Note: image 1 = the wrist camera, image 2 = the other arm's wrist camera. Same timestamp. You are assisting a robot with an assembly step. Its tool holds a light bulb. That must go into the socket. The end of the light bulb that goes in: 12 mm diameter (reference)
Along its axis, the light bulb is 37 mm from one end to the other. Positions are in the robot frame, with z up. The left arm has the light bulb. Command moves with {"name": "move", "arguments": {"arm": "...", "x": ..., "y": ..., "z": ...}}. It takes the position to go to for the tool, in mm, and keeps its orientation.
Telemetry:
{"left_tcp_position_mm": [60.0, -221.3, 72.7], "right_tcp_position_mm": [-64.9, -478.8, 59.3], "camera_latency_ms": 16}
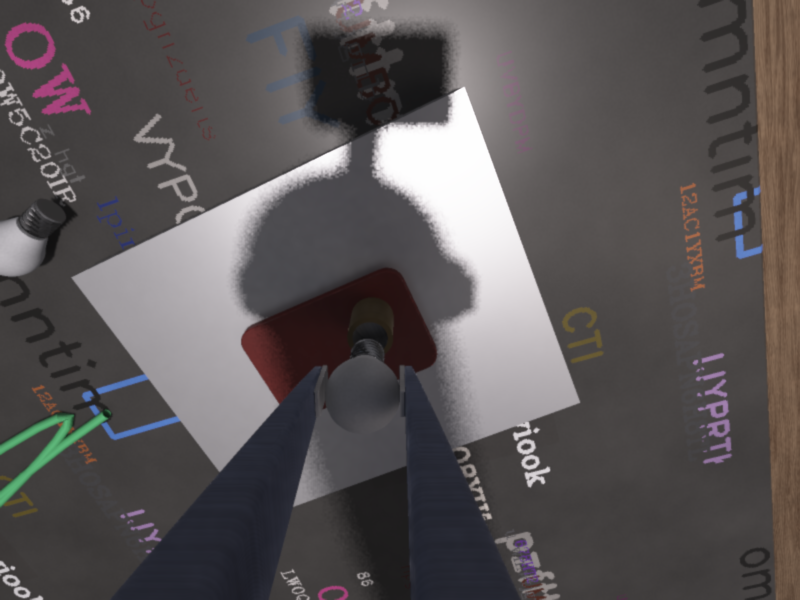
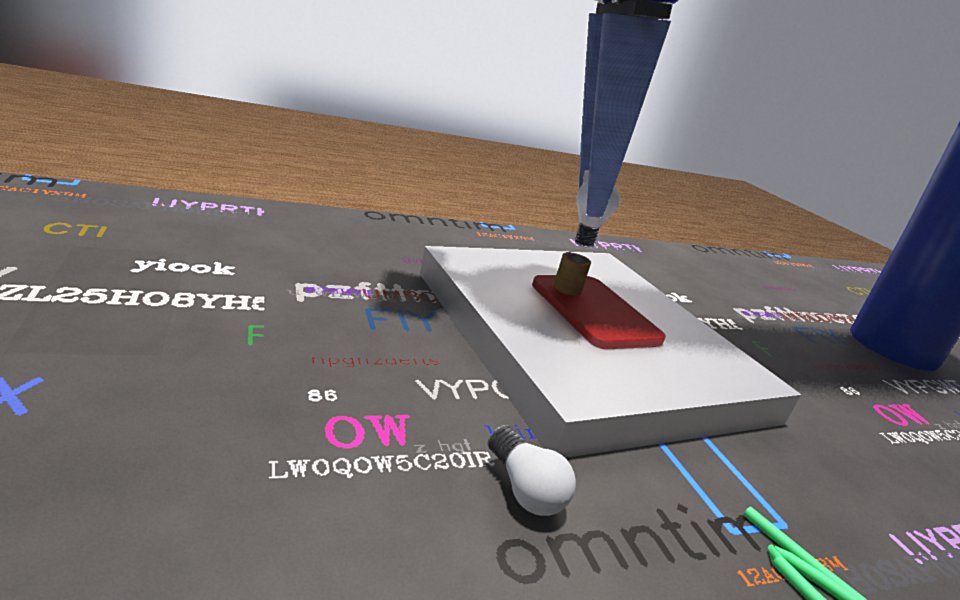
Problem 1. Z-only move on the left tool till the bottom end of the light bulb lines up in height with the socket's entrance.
{"name": "move", "arguments": {"arm": "left", "x": 60.0, "y": -221.3, "z": 63.4}}
